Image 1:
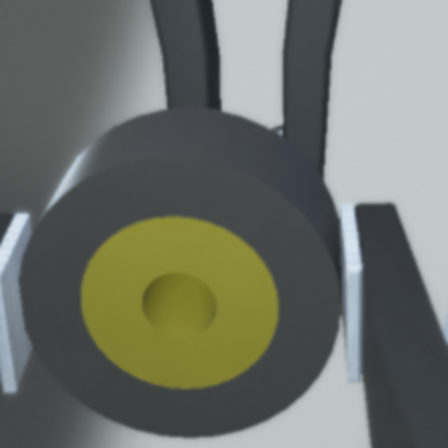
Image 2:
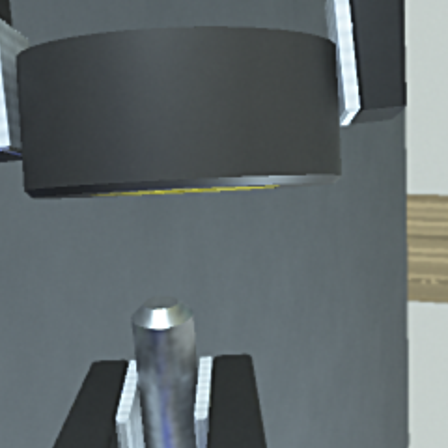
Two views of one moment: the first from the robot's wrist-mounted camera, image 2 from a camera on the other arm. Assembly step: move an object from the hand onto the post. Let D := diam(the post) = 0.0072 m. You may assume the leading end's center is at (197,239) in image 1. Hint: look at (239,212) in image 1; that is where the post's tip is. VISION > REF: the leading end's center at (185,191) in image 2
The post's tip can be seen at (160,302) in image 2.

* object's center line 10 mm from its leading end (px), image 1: (185,282)
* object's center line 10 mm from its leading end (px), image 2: (180,101)
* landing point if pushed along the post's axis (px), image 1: (212,222)
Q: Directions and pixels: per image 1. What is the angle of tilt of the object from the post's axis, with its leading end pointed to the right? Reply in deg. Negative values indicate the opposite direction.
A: -0.4
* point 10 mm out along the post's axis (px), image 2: (153,220)
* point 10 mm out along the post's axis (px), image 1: (230,224)
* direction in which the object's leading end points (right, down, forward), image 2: [0.05, 1.00, 0.06]
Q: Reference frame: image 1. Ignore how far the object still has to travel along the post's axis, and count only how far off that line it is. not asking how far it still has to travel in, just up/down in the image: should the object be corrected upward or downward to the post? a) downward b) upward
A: b
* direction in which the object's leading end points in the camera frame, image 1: [0.04, -0.36, 0.93]
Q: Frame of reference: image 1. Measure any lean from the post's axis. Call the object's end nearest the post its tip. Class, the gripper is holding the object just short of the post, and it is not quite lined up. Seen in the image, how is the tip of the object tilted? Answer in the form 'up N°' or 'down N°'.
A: up 18.3°
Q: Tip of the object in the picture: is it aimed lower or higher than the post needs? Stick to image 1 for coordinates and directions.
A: higher
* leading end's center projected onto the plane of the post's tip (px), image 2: (193,296)
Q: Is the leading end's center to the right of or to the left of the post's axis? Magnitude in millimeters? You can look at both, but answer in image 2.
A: right, 4 mm
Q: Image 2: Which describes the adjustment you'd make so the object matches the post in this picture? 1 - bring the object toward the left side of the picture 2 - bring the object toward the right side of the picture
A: 1
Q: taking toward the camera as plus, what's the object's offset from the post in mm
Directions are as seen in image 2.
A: -1 mm
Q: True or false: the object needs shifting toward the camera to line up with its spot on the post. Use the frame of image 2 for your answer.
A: True
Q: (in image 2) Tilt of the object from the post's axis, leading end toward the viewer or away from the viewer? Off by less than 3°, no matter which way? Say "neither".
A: toward
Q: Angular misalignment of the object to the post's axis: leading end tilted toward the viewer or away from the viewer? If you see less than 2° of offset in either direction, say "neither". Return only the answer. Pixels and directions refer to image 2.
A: toward
